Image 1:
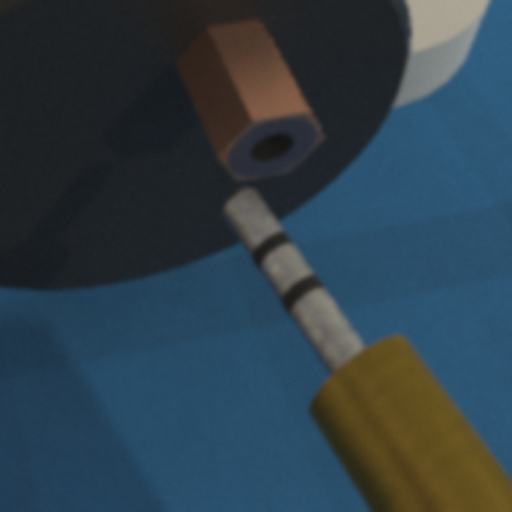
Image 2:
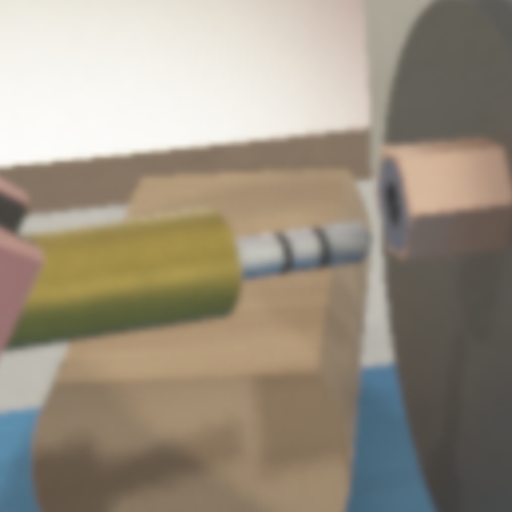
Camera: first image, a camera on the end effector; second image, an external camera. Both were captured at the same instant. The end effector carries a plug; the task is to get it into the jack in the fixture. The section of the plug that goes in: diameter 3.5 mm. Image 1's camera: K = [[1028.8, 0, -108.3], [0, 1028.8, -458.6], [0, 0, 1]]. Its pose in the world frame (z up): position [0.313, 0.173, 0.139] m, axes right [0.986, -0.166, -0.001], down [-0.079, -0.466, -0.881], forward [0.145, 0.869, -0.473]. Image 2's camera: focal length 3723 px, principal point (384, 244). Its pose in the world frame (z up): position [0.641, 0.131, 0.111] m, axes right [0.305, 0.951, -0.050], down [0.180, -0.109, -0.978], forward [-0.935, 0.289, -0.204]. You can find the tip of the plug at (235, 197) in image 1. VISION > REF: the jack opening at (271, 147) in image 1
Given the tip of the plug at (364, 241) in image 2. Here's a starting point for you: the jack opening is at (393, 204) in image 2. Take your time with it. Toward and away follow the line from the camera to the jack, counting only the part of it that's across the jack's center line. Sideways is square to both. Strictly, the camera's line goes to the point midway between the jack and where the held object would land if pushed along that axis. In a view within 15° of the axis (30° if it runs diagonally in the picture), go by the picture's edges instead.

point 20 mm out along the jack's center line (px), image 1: (413, 432)
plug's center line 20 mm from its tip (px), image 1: (423, 471)
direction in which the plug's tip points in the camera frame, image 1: [-0.38, -0.42, 0.82]
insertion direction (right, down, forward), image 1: [-0.17, -0.47, 0.87]
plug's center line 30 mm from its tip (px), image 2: (37, 289)
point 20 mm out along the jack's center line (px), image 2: (157, 230)
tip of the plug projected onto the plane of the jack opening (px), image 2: (382, 239)
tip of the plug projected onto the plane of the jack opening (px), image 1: (227, 179)
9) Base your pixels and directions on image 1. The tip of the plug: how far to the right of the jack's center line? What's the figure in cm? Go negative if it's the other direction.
-0.5
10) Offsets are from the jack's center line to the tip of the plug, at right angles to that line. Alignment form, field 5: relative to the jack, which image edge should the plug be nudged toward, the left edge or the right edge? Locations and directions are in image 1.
Right edge
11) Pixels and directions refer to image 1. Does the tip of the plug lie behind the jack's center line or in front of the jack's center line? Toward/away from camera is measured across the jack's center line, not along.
behind
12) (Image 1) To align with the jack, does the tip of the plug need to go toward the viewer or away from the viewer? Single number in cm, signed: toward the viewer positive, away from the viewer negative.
0.2
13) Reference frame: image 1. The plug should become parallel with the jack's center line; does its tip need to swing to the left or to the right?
right
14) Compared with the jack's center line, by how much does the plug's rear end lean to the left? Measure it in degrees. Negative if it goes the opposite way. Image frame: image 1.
-12
